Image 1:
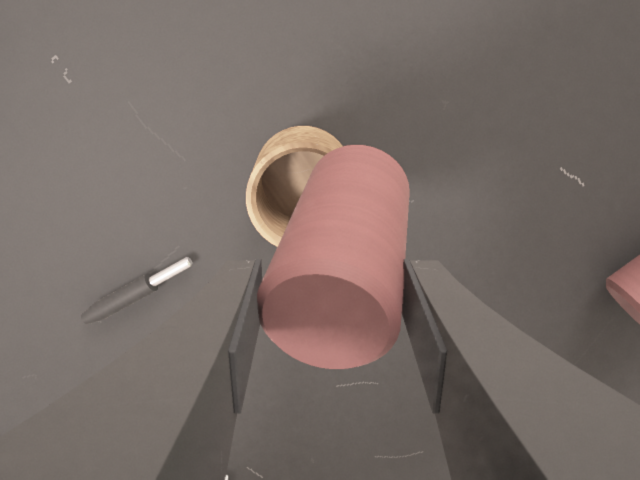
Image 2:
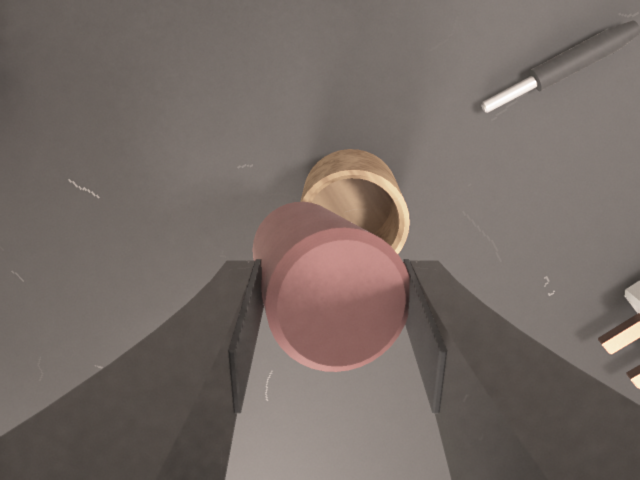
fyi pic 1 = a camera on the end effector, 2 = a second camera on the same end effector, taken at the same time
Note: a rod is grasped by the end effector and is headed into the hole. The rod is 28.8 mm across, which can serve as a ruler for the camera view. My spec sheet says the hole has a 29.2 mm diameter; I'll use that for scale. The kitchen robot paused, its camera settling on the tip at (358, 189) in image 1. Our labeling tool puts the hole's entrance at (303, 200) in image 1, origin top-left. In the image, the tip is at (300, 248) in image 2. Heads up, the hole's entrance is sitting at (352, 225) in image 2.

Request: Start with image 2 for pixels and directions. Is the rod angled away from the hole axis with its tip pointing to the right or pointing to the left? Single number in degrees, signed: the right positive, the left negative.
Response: -12
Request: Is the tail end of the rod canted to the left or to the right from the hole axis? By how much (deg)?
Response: Right, 12°
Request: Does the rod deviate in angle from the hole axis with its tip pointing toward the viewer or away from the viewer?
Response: Away
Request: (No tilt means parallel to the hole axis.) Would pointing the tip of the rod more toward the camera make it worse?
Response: No
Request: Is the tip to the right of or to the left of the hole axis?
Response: Left
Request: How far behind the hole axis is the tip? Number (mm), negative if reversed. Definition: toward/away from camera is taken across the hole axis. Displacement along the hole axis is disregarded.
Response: 6
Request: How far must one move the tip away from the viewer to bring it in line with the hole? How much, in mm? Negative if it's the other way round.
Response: -6
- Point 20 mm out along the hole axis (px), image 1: (304, 222)
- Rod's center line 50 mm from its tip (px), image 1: (329, 305)
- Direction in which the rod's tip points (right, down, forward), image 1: [0.19, -0.56, 0.81]
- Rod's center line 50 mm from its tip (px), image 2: (336, 296)
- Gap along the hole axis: 7 mm
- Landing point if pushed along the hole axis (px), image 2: (301, 240)
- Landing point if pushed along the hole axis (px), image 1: (356, 182)
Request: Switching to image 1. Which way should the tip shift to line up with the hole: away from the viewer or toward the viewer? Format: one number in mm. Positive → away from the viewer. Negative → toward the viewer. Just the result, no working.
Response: 2
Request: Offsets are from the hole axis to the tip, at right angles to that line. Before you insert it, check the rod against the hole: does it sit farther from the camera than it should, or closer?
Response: Closer
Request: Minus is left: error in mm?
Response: 17 mm
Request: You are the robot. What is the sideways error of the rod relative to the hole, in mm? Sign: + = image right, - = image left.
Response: +17 mm
